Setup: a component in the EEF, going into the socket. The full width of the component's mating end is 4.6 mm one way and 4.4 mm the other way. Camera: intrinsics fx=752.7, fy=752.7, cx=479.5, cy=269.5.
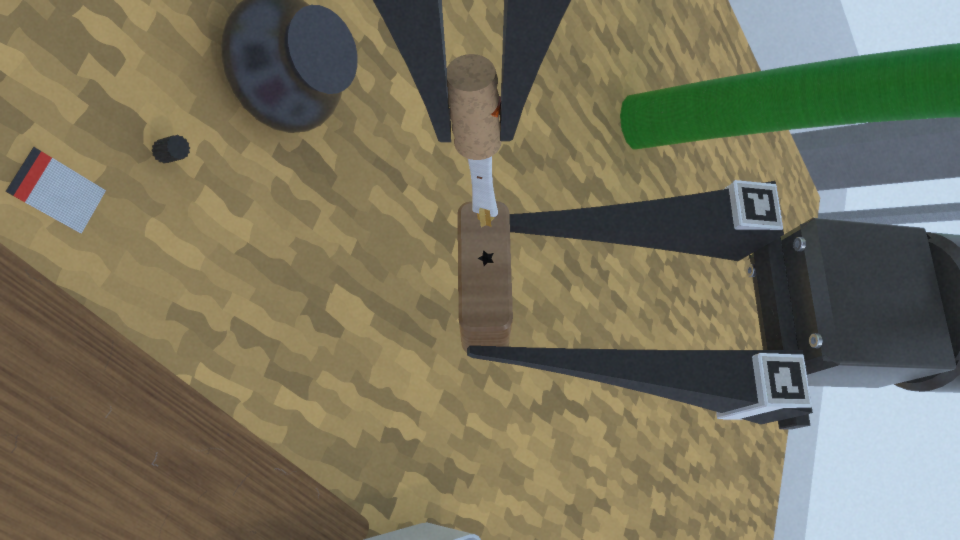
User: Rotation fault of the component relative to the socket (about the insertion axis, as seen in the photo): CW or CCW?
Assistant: CW
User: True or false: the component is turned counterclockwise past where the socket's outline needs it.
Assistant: False
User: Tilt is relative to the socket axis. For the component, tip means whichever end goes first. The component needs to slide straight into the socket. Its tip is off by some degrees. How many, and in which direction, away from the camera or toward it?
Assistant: 7.8 degrees, toward the camera.
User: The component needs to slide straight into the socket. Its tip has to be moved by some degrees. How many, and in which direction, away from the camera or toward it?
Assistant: 7.8 degrees, away from the camera.
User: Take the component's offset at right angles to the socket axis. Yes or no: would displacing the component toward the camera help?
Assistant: Yes
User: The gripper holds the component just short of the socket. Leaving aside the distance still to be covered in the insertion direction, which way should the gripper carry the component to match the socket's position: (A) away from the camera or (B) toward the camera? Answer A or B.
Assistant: B
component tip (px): (486, 221)
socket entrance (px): (486, 258)
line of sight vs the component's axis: 30.6°
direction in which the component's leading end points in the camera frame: [0.06, 0.45, 0.89]
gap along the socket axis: 17.7 mm
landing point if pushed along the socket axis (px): (485, 244)
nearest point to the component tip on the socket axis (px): (486, 236)
